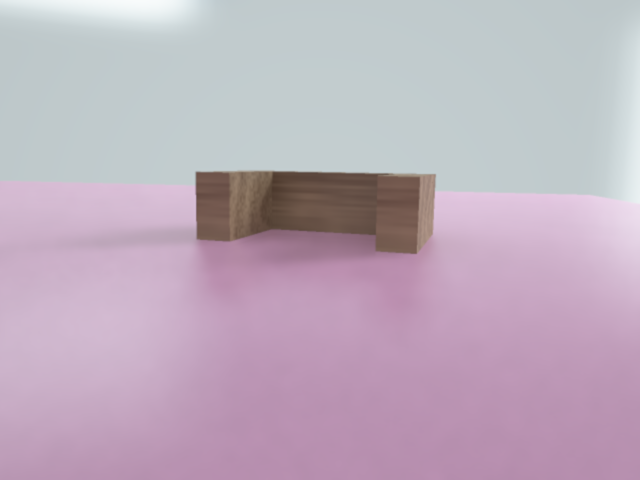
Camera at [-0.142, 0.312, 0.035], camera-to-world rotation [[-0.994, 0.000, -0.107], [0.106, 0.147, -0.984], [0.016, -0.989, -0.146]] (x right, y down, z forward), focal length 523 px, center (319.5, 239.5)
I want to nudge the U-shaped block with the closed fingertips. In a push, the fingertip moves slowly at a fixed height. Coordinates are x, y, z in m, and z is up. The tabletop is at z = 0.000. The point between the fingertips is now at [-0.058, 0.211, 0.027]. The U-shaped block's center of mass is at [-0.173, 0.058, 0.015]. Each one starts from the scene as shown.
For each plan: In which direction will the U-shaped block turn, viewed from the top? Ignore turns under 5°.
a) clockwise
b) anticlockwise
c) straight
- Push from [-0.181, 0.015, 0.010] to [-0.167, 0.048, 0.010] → b
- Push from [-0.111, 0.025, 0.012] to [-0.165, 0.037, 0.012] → a
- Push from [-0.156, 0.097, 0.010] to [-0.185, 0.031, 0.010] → c
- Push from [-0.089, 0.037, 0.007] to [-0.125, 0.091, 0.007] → b
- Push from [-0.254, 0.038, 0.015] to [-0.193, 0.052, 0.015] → a
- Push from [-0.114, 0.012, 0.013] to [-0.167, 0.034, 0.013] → a
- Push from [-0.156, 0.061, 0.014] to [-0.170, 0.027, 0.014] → a
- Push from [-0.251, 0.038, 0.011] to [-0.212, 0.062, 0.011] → a
